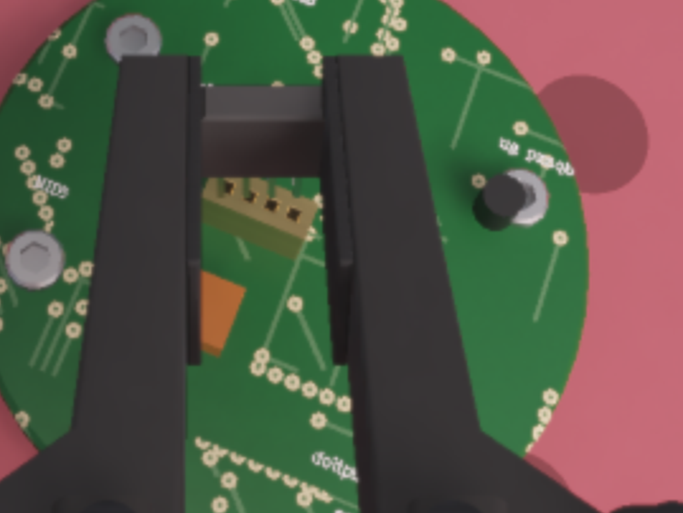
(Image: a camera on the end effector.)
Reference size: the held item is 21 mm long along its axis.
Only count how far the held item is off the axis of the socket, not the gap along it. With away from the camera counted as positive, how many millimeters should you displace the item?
3.1 mm
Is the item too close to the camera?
Yes.
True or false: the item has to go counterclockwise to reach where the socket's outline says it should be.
False.
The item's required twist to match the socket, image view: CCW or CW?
CW
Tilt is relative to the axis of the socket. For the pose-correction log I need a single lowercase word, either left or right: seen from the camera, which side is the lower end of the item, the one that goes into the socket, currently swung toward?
right
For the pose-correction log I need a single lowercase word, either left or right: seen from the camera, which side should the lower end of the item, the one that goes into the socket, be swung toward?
left
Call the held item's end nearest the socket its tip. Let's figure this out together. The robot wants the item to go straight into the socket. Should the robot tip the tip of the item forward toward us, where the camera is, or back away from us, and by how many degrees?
Back away from us, 5 degrees.
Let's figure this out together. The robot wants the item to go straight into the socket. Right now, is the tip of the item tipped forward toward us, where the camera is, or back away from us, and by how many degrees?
Forward toward us, 5 degrees.
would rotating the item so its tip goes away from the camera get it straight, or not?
yes
